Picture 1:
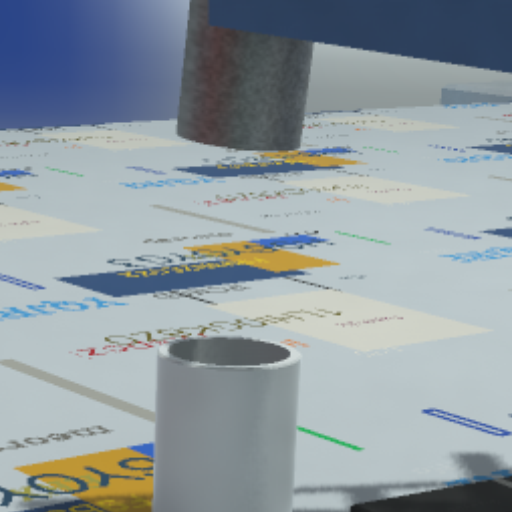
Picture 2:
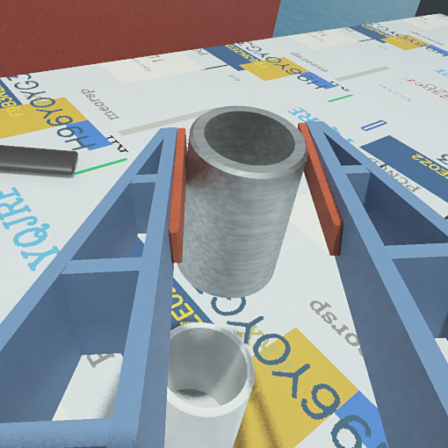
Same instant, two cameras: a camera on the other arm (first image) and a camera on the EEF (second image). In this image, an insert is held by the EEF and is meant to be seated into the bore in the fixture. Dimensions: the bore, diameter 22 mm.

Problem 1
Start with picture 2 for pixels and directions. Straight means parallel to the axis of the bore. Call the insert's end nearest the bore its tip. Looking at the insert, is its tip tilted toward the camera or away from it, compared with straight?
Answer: away

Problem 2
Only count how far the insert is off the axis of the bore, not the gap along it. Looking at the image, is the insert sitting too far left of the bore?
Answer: Yes

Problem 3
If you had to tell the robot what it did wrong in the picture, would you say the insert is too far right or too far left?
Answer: I'd say it's too far left.

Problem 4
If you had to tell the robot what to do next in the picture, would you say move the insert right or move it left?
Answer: I'd say move it right.
